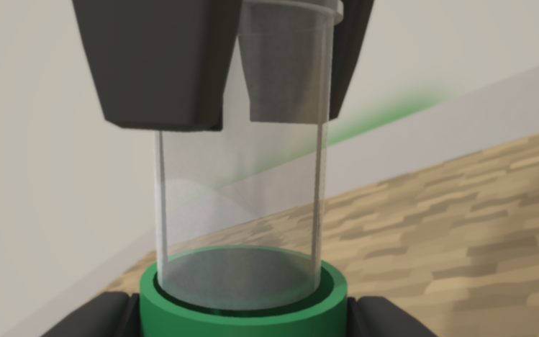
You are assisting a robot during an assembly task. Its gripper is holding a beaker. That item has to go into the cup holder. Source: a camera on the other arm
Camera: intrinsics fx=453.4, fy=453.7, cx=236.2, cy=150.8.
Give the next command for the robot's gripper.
It's lined up and straight, so push it straight in.

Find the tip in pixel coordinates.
(238, 273)

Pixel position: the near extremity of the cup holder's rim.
(243, 317)

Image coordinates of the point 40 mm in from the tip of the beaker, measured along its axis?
(241, 57)

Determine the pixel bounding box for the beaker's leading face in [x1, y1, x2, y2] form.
[158, 248, 319, 309]

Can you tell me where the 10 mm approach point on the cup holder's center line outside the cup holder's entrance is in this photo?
(244, 224)

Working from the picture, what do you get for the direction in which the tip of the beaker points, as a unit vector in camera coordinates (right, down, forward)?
[-0.01, 0.99, 0.10]

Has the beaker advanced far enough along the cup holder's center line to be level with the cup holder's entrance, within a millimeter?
Yes

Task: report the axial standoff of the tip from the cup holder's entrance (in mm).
0.4 mm

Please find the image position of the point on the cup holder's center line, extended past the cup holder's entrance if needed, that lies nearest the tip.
(243, 273)
